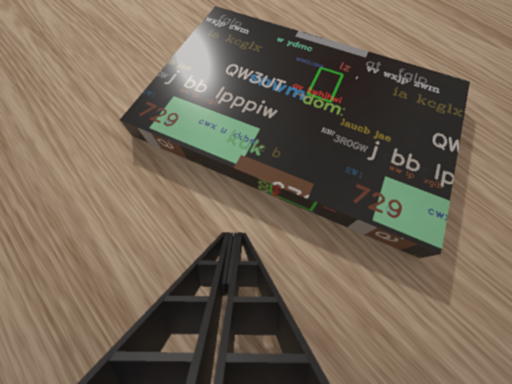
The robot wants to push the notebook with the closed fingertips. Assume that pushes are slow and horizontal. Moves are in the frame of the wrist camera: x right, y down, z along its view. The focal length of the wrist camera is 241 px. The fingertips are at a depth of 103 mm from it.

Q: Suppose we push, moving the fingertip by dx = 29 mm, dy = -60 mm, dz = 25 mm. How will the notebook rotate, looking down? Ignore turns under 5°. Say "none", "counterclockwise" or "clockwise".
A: none

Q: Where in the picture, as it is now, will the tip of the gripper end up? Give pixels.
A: (292, 115)

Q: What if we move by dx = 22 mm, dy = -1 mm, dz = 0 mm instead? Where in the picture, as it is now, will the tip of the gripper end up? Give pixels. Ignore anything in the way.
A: (286, 235)
